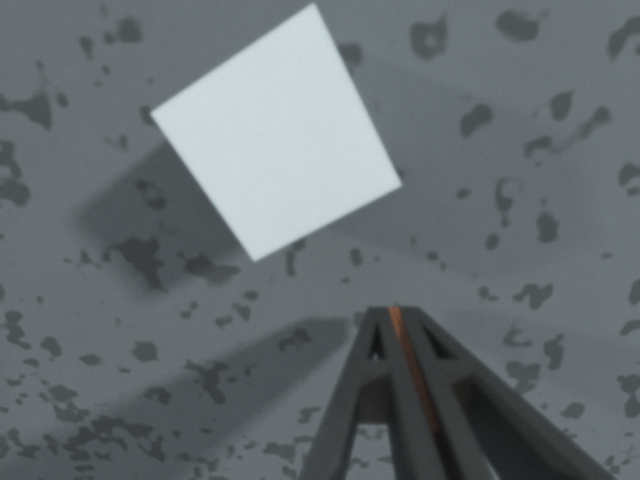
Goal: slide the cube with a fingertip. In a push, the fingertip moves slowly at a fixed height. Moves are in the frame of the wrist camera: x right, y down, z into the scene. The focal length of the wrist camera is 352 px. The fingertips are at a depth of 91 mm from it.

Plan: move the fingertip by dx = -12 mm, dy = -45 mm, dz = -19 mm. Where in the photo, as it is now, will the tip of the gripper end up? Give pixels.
(353, 123)

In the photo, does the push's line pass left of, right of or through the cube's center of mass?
Right of it

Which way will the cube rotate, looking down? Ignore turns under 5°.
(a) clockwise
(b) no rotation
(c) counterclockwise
c
